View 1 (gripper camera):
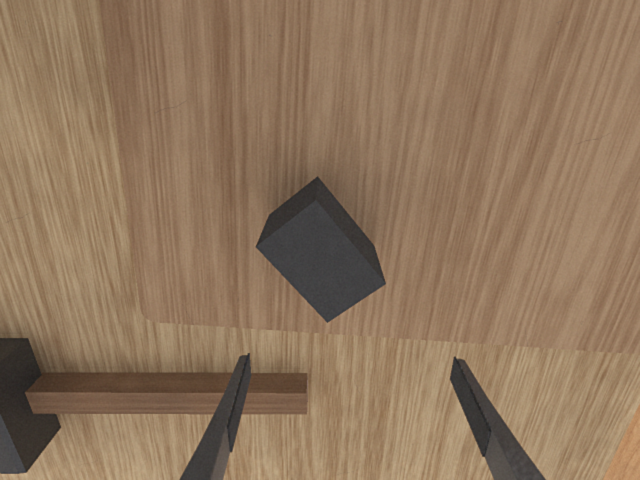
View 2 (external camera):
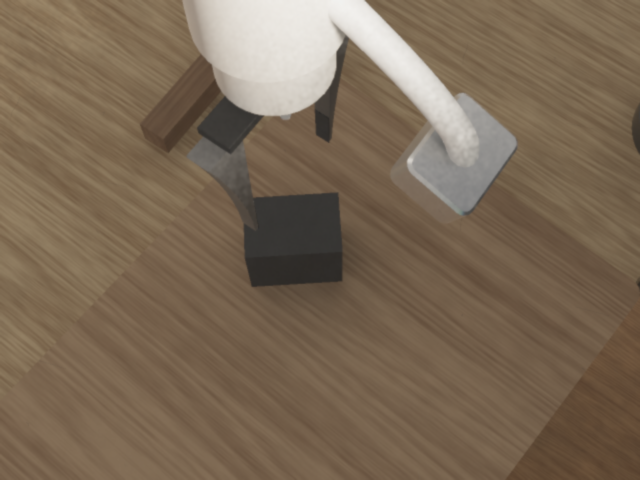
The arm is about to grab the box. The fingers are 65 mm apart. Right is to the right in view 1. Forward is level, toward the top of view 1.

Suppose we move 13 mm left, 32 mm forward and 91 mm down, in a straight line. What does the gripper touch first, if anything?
Nothing

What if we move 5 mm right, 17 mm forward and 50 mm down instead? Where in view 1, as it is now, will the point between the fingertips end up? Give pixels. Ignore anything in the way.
(356, 253)

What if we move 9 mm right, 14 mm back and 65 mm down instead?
(359, 298)
